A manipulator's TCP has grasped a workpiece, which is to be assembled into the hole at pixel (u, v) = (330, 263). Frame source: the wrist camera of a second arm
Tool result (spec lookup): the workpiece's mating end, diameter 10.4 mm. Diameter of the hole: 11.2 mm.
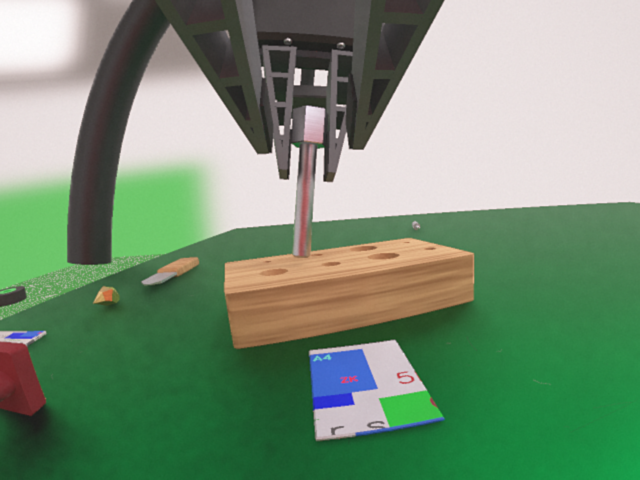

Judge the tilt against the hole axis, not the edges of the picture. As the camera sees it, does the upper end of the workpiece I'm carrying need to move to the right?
No
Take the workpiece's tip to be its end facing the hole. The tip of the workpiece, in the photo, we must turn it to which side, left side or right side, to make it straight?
right
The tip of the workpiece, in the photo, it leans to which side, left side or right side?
left
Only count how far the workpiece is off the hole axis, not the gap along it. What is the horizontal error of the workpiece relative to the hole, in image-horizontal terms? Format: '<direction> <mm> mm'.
left 16.3 mm
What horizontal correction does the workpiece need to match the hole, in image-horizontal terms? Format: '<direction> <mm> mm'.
right 16.3 mm
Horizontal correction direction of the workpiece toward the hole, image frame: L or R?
R
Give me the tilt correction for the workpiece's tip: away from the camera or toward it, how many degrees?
Away from the camera, 6.4°
